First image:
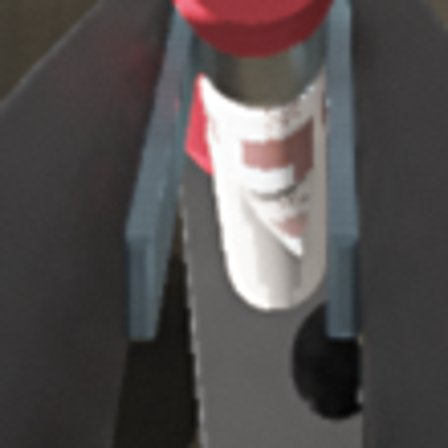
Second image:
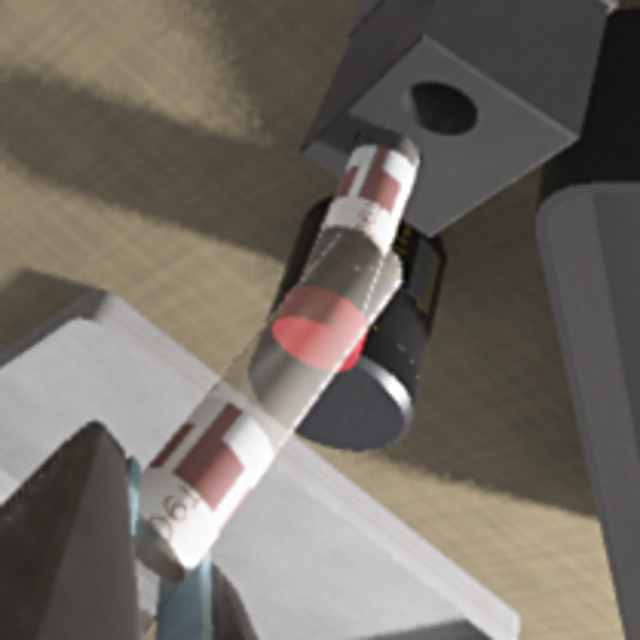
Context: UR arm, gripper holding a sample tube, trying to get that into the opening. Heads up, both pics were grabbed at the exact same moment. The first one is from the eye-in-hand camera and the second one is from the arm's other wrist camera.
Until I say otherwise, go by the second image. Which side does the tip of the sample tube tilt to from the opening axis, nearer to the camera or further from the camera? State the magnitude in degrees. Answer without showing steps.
7° further
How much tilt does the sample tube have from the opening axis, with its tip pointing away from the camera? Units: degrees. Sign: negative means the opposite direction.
+7
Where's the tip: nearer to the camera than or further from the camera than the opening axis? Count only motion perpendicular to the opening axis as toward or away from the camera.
further
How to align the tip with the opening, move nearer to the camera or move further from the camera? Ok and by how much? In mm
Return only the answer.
2.1 mm nearer
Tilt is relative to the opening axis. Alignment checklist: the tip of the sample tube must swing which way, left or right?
left
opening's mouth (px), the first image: [339, 357]
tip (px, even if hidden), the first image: [278, 253]
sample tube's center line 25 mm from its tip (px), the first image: [272, 172]
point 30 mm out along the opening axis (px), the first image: [273, 290]
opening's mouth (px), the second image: [440, 109]
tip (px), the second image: [369, 257]
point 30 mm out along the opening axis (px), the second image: [391, 245]
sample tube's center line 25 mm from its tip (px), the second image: [284, 367]
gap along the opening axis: 32.1 mm
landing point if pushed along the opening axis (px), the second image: [423, 111]
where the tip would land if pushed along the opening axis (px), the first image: [346, 328]
